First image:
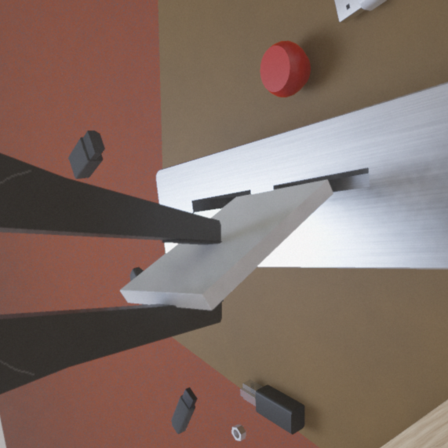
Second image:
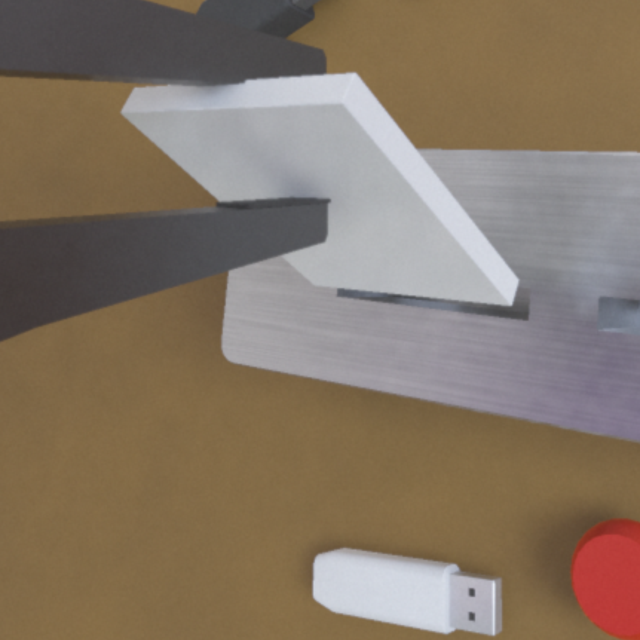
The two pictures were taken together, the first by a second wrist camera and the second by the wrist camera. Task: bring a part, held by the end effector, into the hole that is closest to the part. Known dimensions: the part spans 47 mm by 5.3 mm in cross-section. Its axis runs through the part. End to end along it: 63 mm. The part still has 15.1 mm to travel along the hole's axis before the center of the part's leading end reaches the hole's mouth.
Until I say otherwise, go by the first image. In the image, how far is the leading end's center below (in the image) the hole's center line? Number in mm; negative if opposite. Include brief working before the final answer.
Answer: Leading end at (280, 195), hole at (316, 185)
Gap along the axis ≈ 15.1 mm
Pushed straight in, it lands at (308, 193)
Its miss has a component of 6.8 px toward the bottom of the picture
Scale that way ≈ 2.64 px/mm
Offset = 6.8 / 2.64 = 2.6 mm
Answer: +2.6
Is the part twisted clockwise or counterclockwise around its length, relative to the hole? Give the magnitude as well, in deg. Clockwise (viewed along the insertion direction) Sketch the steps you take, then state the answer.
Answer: Across its leading end, its midline runs from (277, 188) to (283, 201)
Matched to the hole, that would run from (277, 188) to (283, 201)
So it's rolled about 0°
Answer: 0 degrees
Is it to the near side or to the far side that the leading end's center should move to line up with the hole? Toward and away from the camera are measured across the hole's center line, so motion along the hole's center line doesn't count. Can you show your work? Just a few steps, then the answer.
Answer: The first image: leading end at (280, 195), hole at (316, 185)
The second image: leading end at (410, 283), hole at (427, 292)
Let g be the gap along the axis, d the offset away from the first image's camera, and s the offset downward in the first image
s ≈ 2.6 mm
In the first image it looks 13.2 mm out along the axis: 0.67 g + 0.75 d - 0.01 s = 13.2
In the second image it looks 3.5 mm out along the axis: 0.5 g - 0.86 d - 0.14 s = 3.5
Solving: g = 15.0 mm, d = 4.2 mm
Answer: Near side
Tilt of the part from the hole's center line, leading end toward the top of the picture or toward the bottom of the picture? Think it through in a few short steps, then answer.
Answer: Leading end at (280, 195)
50 mm back along its center line: (189, 274)
If it were straight, that would be at (162, 203)
The difference has a component of 72.4 px toward the bottom of the picture
At about 3.25 px/mm, that's 72.4 / 3.25 = 22.3 mm
Its tail end leans asin(22.3 / 50) = 26° that way, so its leading end points toward the top of the picture
Answer: Up
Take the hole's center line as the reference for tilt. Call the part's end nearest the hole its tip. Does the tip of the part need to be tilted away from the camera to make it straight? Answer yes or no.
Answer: no
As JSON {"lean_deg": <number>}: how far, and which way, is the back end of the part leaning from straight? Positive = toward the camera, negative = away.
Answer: {"lean_deg": 4}
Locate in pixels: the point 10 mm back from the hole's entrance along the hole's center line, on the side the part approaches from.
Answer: (298, 186)
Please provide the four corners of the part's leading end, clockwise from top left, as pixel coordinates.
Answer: (236, 196), (327, 179), (333, 193), (242, 208)
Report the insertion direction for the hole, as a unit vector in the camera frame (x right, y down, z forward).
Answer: [0.76, -0.16, 0.63]
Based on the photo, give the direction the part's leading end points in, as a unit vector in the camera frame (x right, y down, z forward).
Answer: [0.61, -0.59, 0.53]
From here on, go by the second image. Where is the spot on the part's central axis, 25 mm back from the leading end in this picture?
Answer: (348, 219)
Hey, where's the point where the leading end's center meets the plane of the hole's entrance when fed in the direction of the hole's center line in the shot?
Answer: (445, 284)
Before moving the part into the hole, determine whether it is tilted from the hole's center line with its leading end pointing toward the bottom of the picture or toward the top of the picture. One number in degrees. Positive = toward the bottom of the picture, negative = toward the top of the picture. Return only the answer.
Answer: +27
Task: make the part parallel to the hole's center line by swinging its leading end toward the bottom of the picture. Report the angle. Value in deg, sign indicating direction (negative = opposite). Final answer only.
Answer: -27
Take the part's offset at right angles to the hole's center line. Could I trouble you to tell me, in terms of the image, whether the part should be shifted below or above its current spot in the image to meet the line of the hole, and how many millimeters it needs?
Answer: Below, 1.9 mm
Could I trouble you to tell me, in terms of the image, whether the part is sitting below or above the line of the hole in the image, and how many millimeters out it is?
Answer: Above, 1.9 mm
